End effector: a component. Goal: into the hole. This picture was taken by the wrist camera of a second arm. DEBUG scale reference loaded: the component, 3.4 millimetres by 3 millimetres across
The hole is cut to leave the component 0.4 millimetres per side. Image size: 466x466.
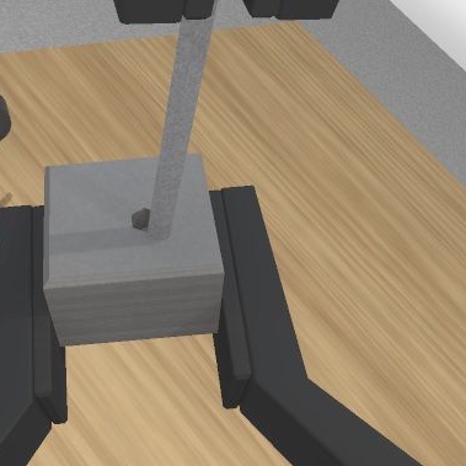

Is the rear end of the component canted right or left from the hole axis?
Right
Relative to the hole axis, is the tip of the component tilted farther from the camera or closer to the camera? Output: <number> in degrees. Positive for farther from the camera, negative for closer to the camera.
-1
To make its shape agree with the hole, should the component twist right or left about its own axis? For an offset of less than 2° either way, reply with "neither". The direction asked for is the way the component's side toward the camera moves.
Right
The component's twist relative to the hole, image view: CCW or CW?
CW
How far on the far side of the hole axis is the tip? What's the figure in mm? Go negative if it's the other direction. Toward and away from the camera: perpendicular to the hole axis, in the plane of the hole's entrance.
-2.5
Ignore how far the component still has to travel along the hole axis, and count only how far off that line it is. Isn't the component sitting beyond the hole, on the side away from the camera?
No
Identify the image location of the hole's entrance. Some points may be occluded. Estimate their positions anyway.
x=145, y=219
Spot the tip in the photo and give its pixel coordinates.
x=158, y=232
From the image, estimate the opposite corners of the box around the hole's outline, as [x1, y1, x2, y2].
[131, 208, 160, 231]
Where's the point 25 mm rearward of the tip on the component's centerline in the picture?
x=188, y=69
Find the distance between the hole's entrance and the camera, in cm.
8.5 cm
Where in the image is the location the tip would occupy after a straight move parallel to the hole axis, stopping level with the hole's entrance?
x=158, y=233
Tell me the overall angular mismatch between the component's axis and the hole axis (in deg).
8°
